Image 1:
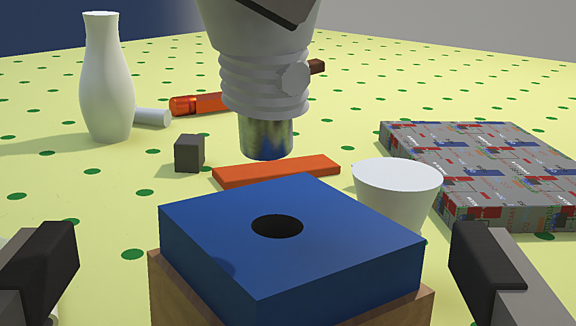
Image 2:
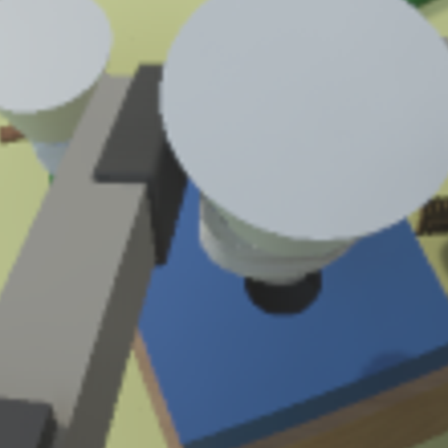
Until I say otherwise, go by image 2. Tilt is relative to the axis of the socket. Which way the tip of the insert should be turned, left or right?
It should be turned to the right.
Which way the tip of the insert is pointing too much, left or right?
It points too much to the left.
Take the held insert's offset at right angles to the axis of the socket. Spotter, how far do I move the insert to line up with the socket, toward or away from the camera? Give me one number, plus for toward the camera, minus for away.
-4 mm
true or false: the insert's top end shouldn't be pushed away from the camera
false
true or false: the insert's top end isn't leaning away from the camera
true
